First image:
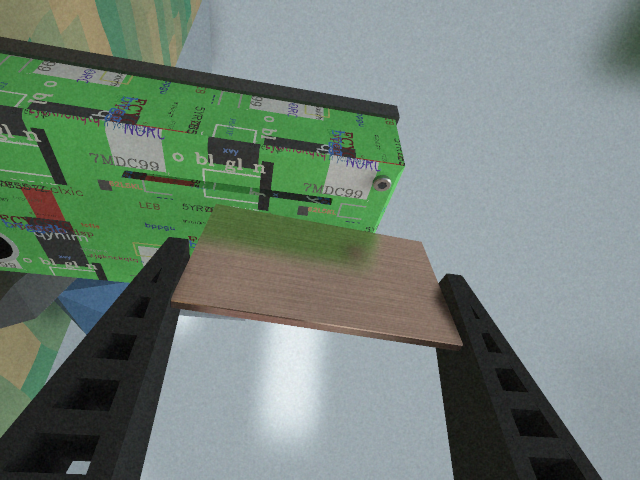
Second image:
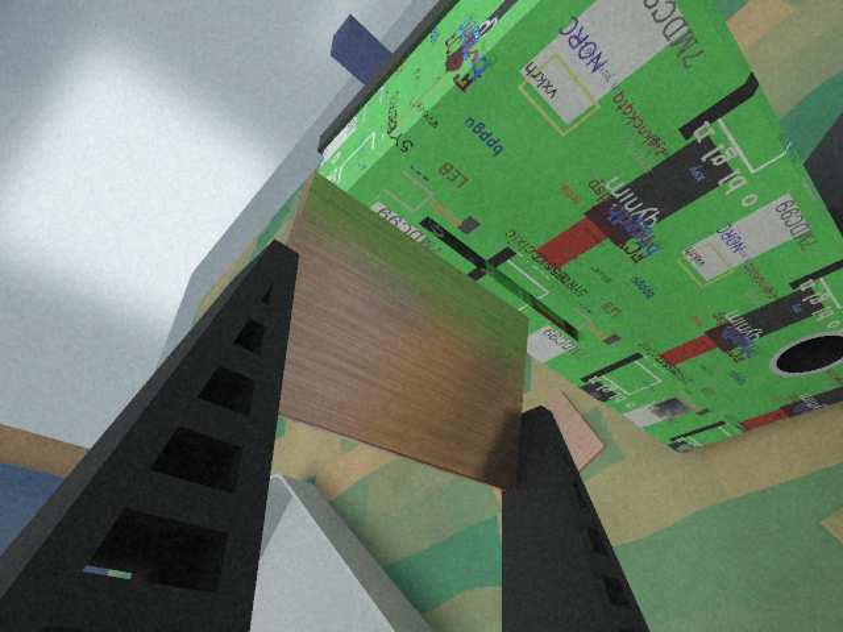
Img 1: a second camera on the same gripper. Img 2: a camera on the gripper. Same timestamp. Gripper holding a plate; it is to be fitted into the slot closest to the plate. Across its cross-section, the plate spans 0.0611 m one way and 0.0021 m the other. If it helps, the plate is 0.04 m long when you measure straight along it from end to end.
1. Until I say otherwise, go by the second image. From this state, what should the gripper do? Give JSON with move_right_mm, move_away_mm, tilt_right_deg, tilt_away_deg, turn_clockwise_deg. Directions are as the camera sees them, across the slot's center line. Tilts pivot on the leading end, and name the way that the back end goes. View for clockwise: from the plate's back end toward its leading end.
{"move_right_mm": 16.2, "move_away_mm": 22.5, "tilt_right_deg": 11, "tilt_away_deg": -13, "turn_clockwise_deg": -2}
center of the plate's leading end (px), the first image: (321,226)
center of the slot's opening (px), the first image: (230,188)
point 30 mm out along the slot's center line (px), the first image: (212,271)
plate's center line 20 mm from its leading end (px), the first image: (321,267)
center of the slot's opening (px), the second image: (514,288)
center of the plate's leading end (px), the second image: (437,257)
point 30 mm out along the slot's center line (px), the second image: (530,393)
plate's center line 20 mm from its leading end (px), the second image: (421,348)
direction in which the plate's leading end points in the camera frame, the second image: [0.16, -0.89, 0.42]
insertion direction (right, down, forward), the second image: [0.00, -0.77, 0.64]
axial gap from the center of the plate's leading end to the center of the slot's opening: 9.9 mm
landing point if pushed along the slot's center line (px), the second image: (436,226)
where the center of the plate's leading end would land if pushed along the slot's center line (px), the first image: (321,202)
